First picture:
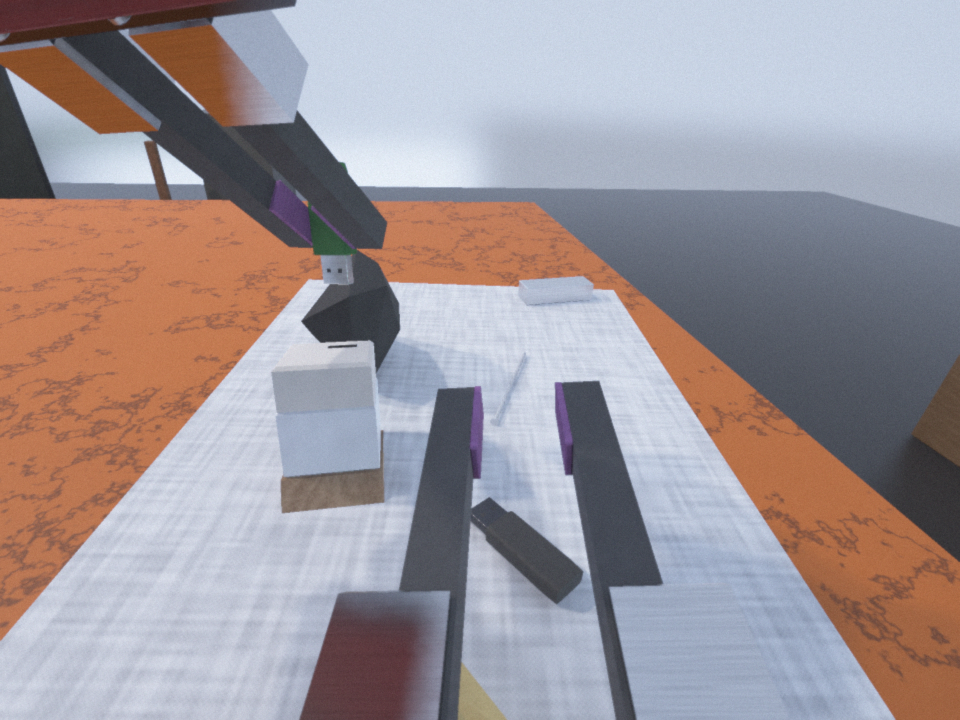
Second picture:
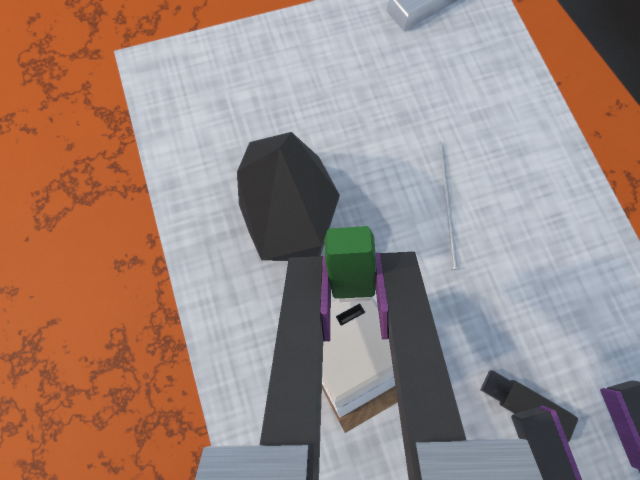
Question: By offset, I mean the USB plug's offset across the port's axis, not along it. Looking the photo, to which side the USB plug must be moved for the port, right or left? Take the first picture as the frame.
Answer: Left
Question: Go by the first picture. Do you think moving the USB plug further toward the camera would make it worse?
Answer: Yes
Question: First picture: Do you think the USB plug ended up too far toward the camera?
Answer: Yes
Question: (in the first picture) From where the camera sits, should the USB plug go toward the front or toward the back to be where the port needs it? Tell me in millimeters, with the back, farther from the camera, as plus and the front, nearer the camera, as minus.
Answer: +3.1 mm
